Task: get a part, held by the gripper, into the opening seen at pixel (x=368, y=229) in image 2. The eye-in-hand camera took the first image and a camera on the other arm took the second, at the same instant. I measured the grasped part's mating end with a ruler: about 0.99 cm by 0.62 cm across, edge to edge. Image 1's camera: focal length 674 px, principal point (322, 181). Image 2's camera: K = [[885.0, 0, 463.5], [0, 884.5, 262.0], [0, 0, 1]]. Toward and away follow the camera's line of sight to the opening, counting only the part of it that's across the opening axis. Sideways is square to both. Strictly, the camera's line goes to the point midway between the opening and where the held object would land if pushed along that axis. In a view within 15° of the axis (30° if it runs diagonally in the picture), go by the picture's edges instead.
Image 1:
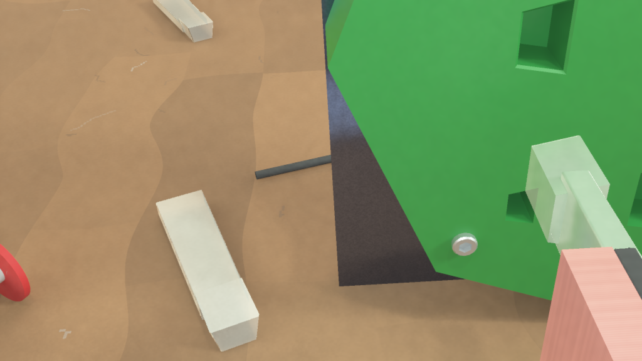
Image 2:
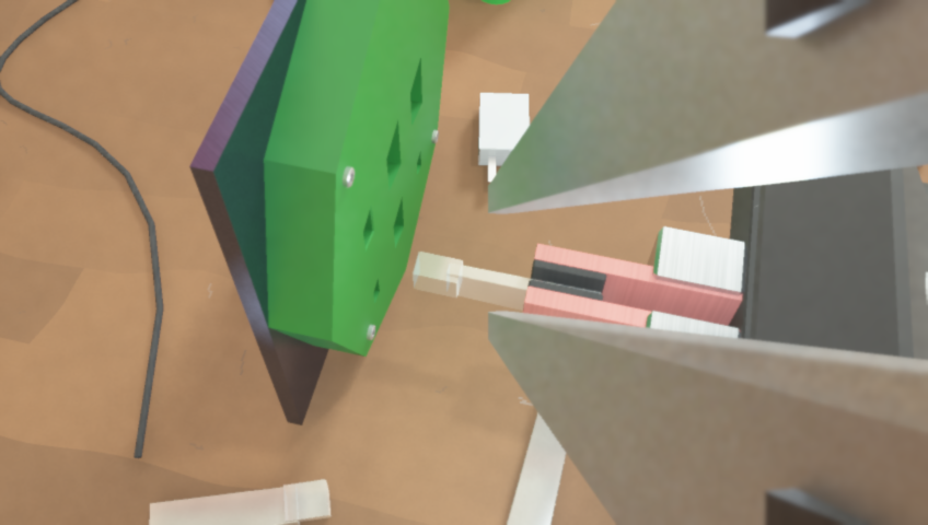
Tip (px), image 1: (550, 166)
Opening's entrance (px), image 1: (545, 38)
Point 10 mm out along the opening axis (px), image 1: (568, 71)
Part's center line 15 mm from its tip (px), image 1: (586, 236)
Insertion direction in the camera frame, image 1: [-0.02, -0.58, 0.81]
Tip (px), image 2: (416, 271)
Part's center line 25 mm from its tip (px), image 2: (511, 291)
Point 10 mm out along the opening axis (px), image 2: (408, 237)
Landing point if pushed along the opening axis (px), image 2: (371, 262)
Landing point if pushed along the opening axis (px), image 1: (526, 121)

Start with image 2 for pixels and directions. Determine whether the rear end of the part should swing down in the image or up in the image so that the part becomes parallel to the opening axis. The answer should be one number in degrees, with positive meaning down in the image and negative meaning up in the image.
0

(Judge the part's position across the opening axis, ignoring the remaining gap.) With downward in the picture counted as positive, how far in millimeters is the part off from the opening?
+7.9 mm

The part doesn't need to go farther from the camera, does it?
No, it doesn't.

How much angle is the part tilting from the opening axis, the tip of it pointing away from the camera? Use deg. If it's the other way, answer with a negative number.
1
